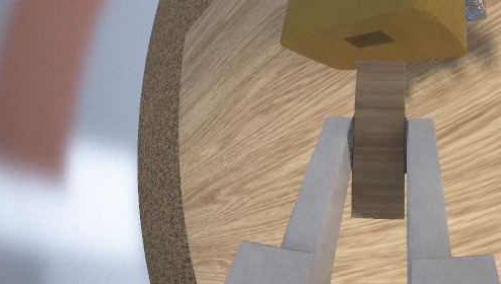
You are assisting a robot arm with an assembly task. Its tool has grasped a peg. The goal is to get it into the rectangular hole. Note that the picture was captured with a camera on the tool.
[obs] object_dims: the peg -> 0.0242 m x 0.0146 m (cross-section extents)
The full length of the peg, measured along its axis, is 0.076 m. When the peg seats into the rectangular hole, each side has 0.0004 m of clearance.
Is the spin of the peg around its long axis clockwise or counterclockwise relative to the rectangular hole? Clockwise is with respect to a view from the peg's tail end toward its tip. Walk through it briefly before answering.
Across its tip, its midline runs from (359,65) to (405,66)
Matched to the rectangular hole, that would run from (363,69) to (402,62)
So it's rolled about 29° clockwise
Answer: Clockwise
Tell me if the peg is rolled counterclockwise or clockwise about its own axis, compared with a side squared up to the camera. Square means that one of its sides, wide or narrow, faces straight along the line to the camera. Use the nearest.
Counterclockwise
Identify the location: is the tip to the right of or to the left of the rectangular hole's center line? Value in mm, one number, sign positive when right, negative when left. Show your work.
Tip at (382,66), rectangular hole at (369,40)
Gap along the axis ≈ 14.7 mm
Pushed straight in, it lands at (383,40)
Its miss has a component of 14.6 px right
Scale that way ≈ 1.86 px/mm
Offset = 14.6 / 1.86 = 7.8 mm
Answer: 7.8
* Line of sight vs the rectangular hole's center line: 68°
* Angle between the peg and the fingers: 45°
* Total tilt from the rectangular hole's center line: 3°
